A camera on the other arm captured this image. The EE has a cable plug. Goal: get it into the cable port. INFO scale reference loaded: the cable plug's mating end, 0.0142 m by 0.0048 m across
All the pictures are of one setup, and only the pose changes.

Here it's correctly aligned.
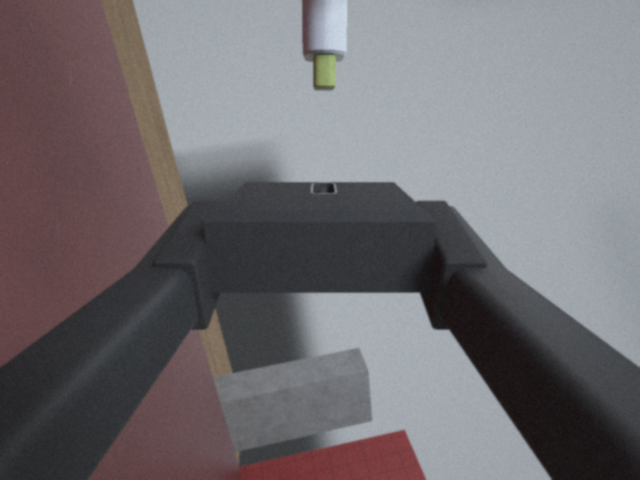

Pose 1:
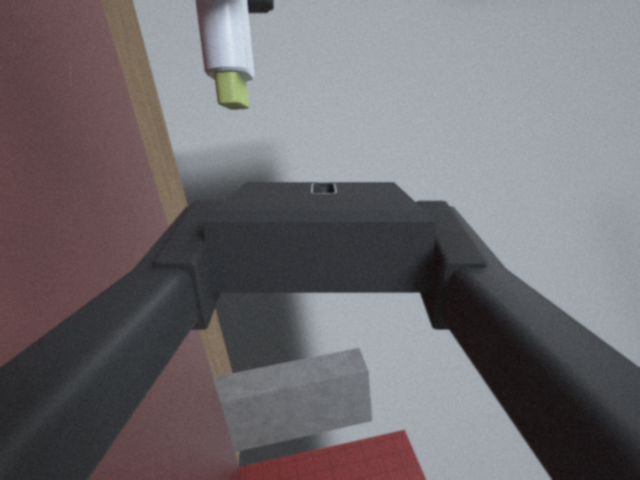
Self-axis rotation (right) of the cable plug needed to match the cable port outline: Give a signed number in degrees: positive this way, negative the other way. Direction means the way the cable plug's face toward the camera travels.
0
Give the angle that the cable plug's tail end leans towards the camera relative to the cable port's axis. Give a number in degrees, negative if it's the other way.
-5
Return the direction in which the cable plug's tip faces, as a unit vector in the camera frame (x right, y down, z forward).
[0.07, 0.97, 0.23]

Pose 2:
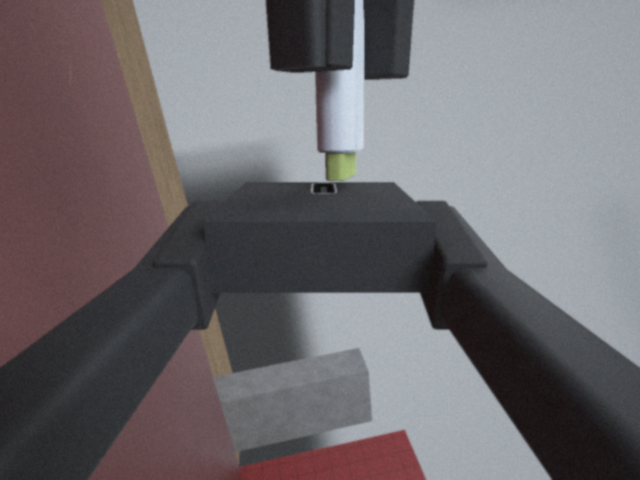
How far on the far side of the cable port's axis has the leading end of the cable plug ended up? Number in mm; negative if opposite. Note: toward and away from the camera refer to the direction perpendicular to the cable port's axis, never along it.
1.4
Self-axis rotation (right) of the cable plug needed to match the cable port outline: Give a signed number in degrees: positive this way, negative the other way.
17
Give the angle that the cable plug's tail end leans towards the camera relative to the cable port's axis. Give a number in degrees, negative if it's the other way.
-2
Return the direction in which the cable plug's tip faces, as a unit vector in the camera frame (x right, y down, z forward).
[0.03, 0.96, 0.27]

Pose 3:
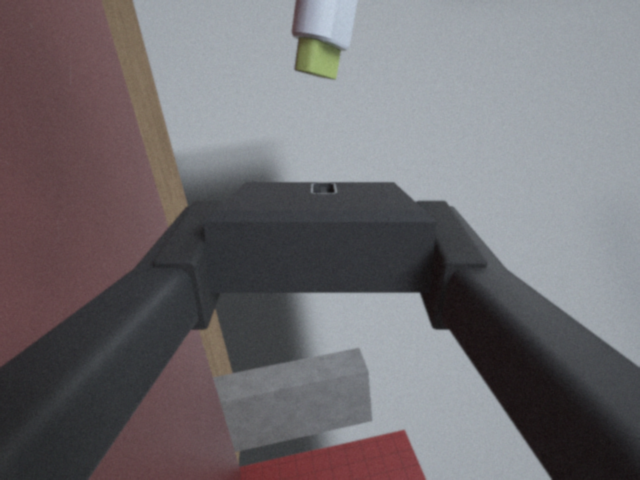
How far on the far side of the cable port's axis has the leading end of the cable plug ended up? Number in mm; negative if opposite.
-2.5
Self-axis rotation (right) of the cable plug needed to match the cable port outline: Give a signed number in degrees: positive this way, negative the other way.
25
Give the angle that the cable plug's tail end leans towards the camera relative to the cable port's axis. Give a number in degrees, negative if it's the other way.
3
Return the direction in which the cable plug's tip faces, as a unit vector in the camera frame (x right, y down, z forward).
[-0.17, 0.93, 0.34]

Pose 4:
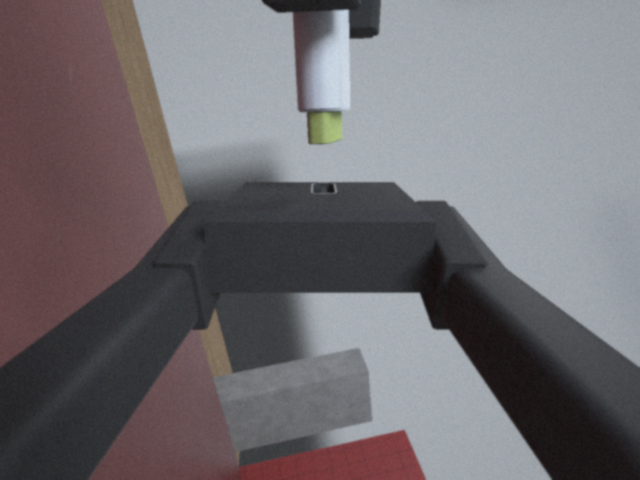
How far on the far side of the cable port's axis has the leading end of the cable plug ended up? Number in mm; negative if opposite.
-6.6
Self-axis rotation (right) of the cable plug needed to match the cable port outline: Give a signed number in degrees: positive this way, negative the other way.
16
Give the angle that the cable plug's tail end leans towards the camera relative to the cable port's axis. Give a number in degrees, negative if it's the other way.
0
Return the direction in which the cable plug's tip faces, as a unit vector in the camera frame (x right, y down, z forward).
[0.04, 0.95, 0.30]

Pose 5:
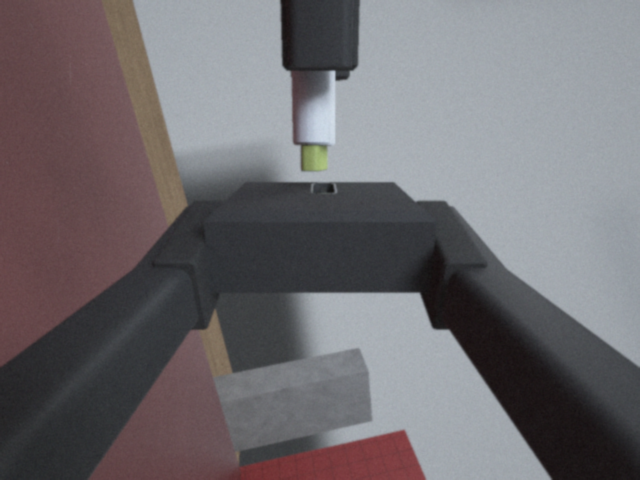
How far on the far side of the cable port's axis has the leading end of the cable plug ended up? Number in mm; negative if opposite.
7.5
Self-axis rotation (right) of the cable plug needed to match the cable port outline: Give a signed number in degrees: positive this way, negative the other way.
11
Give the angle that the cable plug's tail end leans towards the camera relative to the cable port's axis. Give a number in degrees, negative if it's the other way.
-5
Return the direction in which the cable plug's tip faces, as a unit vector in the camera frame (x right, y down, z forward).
[0.01, 0.98, 0.21]

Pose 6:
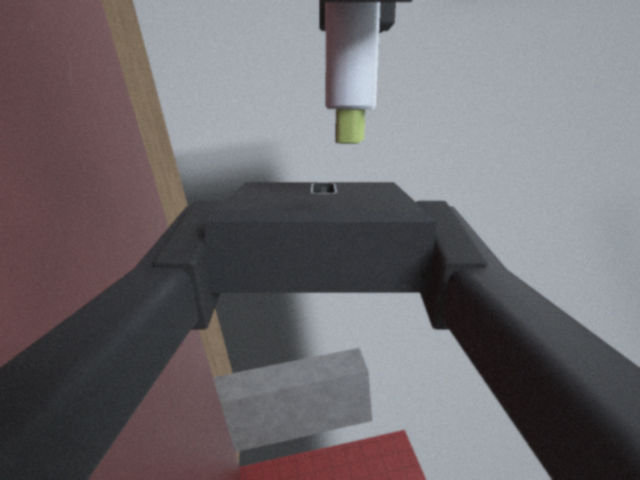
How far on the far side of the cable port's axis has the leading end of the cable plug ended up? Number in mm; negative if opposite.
-11.4
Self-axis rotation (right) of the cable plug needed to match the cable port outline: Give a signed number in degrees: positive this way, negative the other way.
11
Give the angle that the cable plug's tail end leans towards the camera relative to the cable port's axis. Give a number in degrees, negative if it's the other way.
0
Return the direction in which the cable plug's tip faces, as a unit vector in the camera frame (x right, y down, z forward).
[0.00, 0.95, 0.30]

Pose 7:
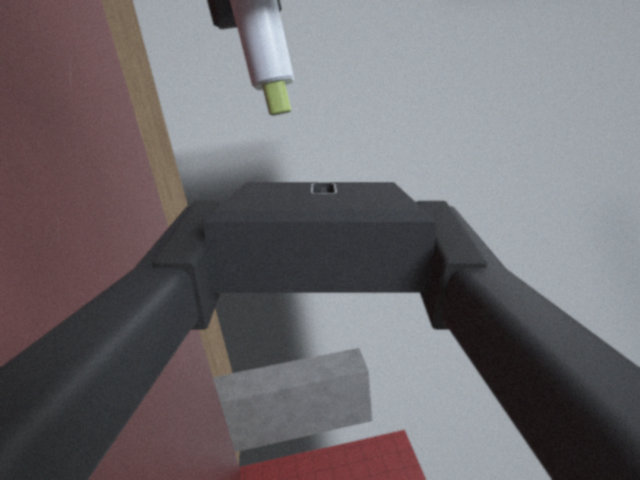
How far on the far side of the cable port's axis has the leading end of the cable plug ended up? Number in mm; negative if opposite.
0.8
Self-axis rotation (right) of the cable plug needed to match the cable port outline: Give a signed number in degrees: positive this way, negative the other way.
-3
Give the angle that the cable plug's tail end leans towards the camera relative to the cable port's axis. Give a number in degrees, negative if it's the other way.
-1
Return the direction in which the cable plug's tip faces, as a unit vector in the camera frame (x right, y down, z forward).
[0.21, 0.93, 0.29]
